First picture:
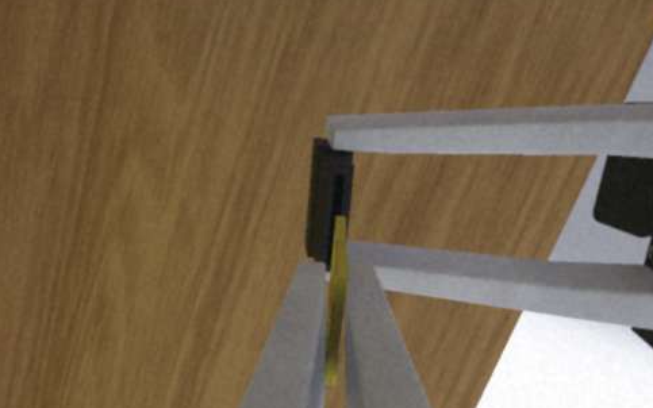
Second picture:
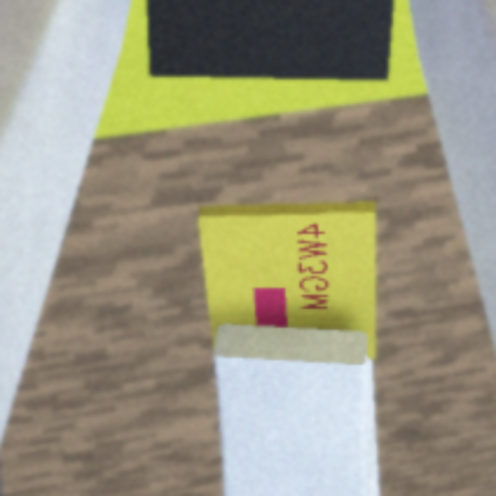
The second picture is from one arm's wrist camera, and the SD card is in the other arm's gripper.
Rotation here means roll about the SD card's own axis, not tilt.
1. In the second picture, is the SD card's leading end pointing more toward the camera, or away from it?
Toward
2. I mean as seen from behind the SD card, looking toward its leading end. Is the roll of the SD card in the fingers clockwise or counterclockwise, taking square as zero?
Clockwise
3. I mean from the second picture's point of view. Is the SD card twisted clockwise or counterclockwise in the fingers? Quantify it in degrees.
Counterclockwise, 5.2°
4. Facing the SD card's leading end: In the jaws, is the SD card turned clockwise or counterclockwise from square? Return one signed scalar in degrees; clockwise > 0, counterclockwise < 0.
-5.2
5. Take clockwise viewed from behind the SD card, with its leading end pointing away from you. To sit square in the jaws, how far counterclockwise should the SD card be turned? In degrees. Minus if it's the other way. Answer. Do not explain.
5.2
